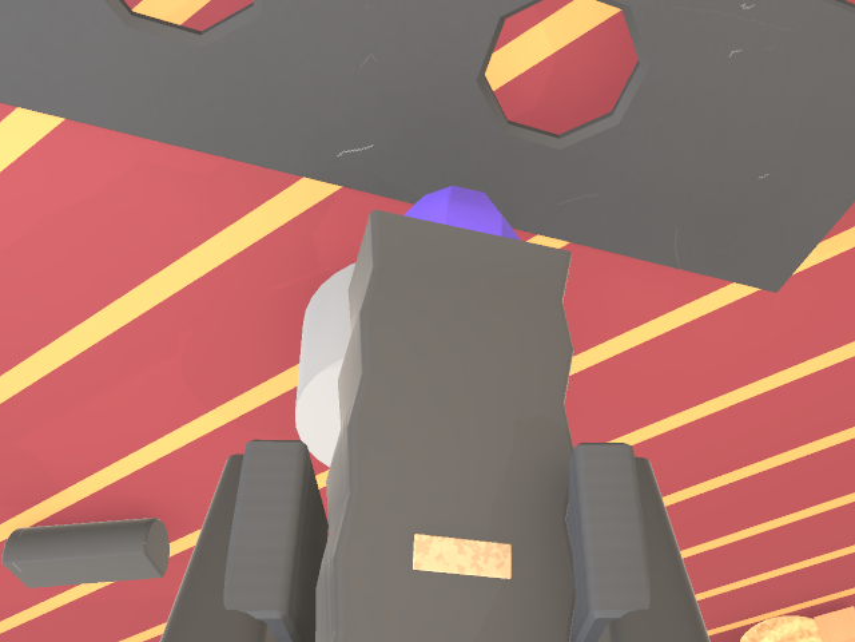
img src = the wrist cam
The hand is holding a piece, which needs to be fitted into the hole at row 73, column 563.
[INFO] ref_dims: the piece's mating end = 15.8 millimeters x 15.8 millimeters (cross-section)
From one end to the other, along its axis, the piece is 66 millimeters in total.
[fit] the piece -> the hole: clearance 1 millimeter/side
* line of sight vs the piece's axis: 52°
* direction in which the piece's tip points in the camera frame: [0.03, -0.91, 0.42]
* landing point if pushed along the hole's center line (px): [453, 163]
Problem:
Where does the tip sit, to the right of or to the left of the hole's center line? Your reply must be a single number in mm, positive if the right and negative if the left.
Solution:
-15.5
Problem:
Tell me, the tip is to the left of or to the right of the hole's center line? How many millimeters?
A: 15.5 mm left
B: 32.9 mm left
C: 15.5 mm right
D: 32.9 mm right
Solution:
A
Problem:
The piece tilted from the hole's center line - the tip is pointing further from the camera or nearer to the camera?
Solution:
nearer
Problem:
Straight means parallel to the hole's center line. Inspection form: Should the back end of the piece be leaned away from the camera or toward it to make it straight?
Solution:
The back end should be leaned 13° toward the camera.
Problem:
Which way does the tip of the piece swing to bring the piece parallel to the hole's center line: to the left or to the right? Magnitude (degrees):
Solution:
8° left
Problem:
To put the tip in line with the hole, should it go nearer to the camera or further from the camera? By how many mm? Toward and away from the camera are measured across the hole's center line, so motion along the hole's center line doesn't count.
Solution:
9.6 mm nearer
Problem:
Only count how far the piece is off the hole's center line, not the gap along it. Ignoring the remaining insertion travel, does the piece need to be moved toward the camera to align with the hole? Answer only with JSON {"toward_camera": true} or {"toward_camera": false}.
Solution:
{"toward_camera": true}
